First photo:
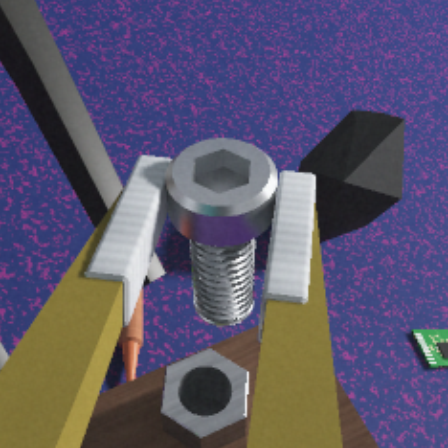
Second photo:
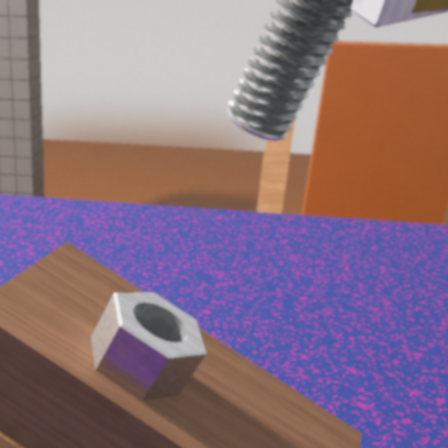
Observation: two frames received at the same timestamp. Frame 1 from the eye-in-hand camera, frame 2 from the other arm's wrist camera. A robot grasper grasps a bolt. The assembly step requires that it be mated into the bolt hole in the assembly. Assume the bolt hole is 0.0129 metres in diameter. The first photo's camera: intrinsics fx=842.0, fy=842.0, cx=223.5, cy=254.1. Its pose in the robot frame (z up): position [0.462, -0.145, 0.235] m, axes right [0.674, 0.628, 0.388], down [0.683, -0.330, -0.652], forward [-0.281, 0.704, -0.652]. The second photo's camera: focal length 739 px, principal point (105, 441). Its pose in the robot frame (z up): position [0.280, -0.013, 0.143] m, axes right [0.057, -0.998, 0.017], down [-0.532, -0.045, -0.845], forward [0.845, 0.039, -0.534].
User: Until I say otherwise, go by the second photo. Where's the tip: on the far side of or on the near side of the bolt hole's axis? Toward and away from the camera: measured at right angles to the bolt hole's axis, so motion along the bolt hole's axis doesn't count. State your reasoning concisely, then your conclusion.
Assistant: The second photo: tip at (255, 123), bolt hole at (160, 322)
The first photo: tip at (223, 303), bolt hole at (205, 390)
Let g be the gap along the axis, d the offset away from the second photo's camera, and s the offset to the right in the second photo
s ≈ -3.4 mm
In the second photo it looks 38.3 mm out along the axis: 0.88 g + 0.47 d + 0.01 s = 38.3
In the first photo it looks 16.7 mm out along the axis: 0.41 g - 0.8 d - 0.44 s = 16.7
Solving: g = 42.2 mm, d = 2.6 mm
So: Far side

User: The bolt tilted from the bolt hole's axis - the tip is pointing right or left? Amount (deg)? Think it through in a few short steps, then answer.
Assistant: Tip at (255, 123)
10 mm back along its center line: (283, 67)
If it were straight, that would be at (287, 68)
The difference has a component of 3.5 px left
At about 5.95 px/mm, that's 3.5 / 5.95 = 0.6 mm
Its rear end leans asin(0.6 / 10) = 3° that way, so its tip points right
So: 3° right

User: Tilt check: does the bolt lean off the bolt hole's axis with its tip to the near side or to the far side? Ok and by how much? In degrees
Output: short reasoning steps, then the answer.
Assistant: If it were straight, the bolt would be seen about 77° from end-on
It's seen about 71° from end-on
Its rear end leans 77 - 71 = 6° to the near side, so its tip points to the far side
So: 6° to the far side
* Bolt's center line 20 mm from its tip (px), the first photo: (222, 235)
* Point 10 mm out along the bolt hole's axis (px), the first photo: (204, 372)
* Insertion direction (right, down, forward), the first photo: [0.00, 0.55, 0.84]
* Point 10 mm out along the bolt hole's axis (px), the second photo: (183, 283)
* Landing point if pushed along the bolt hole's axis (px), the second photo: (149, 309)
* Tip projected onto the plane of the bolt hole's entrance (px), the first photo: (222, 392)
